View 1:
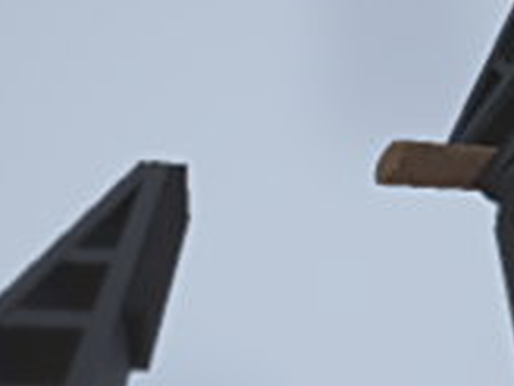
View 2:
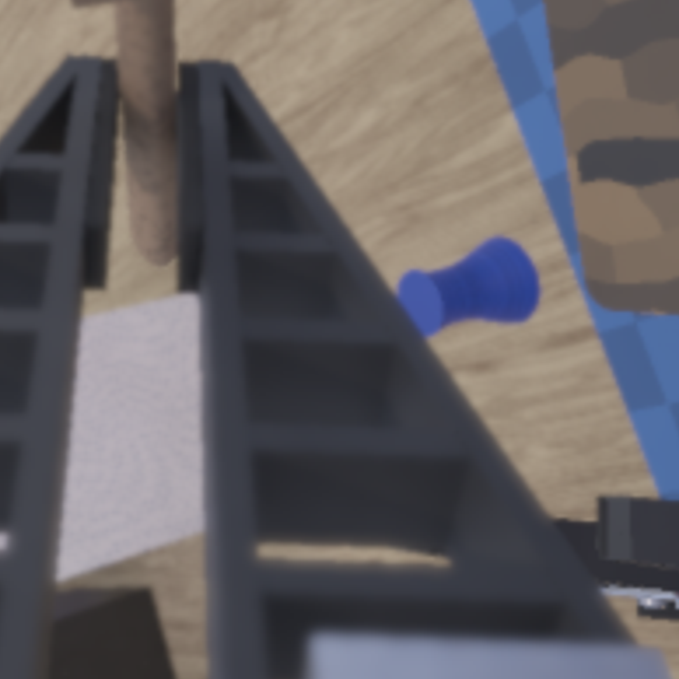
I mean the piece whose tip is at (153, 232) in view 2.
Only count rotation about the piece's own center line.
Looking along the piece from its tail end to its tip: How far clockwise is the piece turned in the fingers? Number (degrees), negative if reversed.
-14

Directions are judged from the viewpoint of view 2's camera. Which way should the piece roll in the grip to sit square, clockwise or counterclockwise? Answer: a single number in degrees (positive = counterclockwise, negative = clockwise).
-14

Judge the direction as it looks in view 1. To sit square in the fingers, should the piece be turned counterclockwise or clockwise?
counterclockwise

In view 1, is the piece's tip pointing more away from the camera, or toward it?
toward

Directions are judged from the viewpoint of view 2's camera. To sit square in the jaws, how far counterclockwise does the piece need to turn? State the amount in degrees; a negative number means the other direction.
-14
